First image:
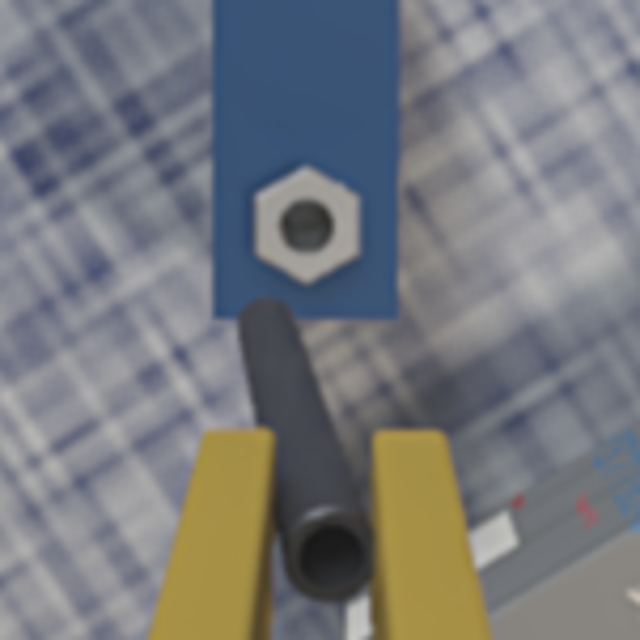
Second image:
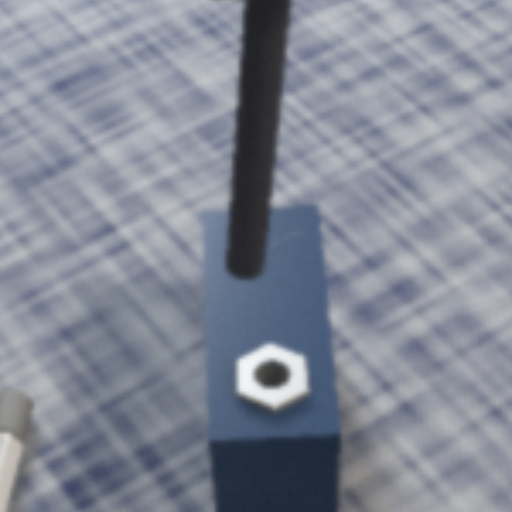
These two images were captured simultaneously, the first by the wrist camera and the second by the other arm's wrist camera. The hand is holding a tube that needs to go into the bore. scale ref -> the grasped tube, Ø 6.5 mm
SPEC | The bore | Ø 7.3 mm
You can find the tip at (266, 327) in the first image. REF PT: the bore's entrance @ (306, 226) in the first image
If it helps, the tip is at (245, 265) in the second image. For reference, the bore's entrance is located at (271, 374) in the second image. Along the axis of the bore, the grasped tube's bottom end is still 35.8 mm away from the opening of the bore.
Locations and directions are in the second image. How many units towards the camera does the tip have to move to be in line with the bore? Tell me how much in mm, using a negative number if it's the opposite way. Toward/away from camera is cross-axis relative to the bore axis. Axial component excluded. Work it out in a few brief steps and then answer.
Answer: Tip at (245, 265), bore at (271, 374)
Gap along the axis ≈ 35.8 mm
Pushed straight in, it lands at (252, 398)
Its miss has a component of 23.0 px nearer to the camera
Scale that way ≈ 4.34 px/mm
Offset = 23.0 / 4.34 = 5.3 mm
So: -5.3

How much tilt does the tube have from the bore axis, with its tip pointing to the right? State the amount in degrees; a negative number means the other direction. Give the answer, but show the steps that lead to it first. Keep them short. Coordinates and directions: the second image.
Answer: Tip at (245, 265)
50 mm back along its center line: (266, 22)
If it were straight, that would be at (230, 23)
The difference has a component of 35.1 px to the right
At about 7.28 px/mm, that's 35.1 / 7.28 = 4.8 mm
Its back end leans asin(4.8 / 50) = 6° that way, so its tip points to the left
So: -6
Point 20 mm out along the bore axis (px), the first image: (304, 253)
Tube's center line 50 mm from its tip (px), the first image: (304, 460)
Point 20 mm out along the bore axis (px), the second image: (269, 303)
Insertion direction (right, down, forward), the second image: [0.06, 0.56, 0.83]
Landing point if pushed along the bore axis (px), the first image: (277, 267)

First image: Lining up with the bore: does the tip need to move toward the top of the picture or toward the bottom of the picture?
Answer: Up

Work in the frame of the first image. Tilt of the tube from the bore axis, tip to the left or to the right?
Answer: Left

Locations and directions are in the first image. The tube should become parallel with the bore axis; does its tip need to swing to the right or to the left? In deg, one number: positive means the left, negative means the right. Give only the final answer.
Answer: -6
